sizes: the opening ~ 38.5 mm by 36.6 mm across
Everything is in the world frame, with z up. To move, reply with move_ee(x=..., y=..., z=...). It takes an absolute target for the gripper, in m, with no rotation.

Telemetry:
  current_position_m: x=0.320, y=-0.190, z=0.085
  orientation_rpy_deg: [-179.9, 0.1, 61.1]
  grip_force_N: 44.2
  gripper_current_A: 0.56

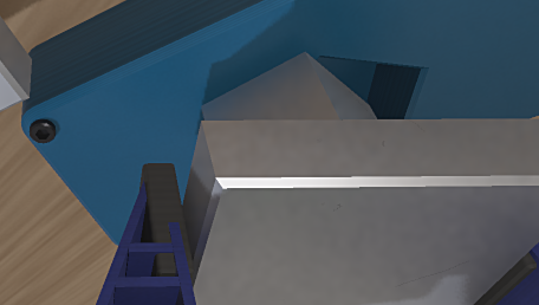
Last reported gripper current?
0.56 A
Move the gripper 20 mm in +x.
move_ee(x=0.340, y=-0.190, z=0.085)
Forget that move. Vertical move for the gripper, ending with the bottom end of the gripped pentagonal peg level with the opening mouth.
move_ee(x=0.320, y=-0.190, z=0.083)
